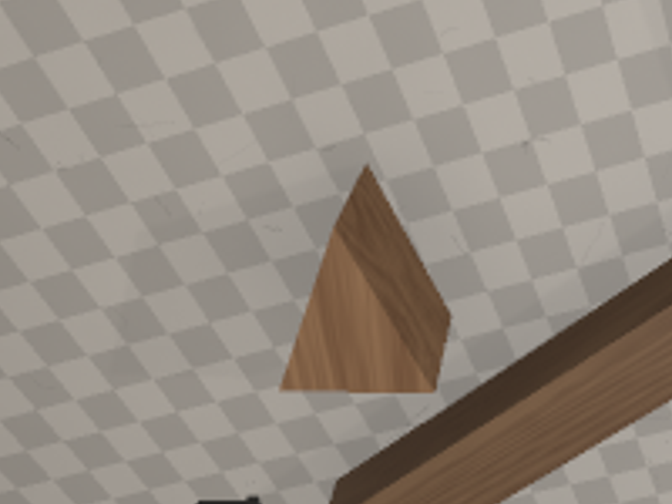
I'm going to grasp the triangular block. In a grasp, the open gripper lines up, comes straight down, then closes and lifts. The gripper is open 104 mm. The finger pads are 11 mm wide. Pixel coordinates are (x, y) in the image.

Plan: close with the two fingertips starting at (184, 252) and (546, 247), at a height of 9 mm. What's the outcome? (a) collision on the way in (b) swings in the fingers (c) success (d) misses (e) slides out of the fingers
c
